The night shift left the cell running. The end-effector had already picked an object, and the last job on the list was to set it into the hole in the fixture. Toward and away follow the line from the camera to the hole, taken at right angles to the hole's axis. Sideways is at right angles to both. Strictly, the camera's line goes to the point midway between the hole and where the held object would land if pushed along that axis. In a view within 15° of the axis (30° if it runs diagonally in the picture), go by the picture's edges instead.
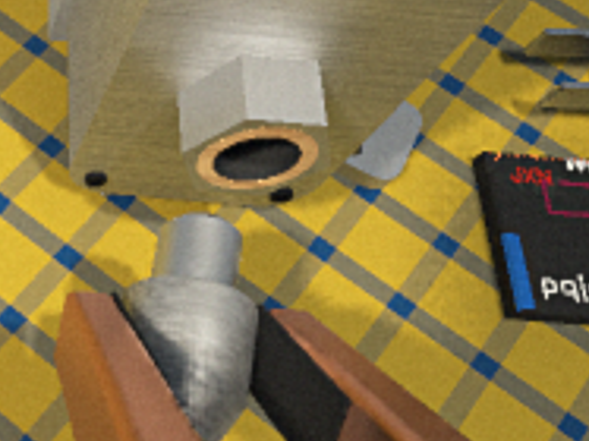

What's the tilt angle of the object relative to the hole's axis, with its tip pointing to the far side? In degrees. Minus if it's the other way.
5

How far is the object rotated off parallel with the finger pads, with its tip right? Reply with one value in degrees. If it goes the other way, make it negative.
12

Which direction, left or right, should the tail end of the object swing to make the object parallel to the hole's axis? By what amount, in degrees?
11° right

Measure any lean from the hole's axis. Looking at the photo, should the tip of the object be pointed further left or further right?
It should be pointed further left.

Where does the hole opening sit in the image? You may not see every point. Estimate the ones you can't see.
[256, 159]

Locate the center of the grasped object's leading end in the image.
[201, 227]

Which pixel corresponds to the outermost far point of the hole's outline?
[256, 180]

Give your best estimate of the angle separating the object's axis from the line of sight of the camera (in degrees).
58

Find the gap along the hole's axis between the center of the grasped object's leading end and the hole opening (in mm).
11

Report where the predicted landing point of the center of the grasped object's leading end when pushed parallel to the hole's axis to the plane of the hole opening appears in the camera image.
[197, 165]
